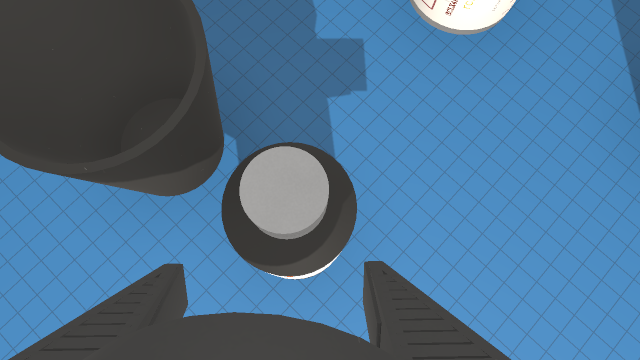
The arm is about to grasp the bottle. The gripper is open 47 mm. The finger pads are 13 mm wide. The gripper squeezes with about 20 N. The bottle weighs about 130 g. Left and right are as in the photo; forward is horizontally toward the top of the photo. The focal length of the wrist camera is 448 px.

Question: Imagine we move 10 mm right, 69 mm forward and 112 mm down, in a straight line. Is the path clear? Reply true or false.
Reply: false

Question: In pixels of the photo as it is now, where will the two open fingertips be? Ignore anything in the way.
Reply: (270, 155) and (356, 154)

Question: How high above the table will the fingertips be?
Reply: 6 mm

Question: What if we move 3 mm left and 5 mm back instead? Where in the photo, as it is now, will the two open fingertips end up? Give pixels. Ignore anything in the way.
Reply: (171, 304) and (351, 301)

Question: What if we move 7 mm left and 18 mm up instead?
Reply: (130, 283) and (340, 280)
